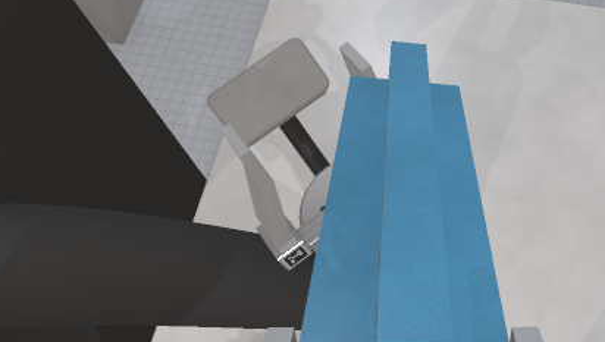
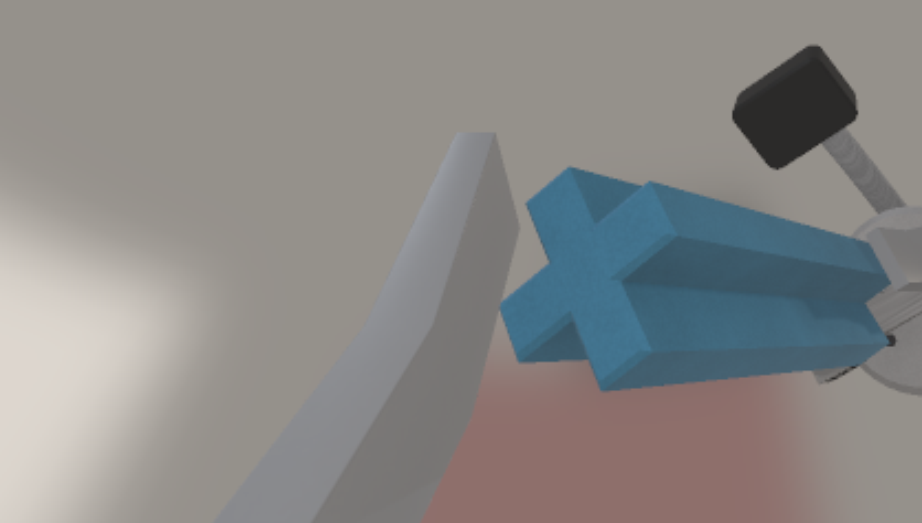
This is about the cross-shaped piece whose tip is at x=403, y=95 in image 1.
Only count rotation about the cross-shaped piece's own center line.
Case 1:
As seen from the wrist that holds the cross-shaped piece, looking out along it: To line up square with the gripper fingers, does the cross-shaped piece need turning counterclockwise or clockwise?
Counterclockwise
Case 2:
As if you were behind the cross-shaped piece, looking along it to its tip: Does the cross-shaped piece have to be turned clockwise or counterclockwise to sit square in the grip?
Counterclockwise
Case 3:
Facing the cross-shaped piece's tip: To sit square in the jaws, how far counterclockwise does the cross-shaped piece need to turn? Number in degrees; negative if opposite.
-5
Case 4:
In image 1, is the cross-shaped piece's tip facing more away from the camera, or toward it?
Away
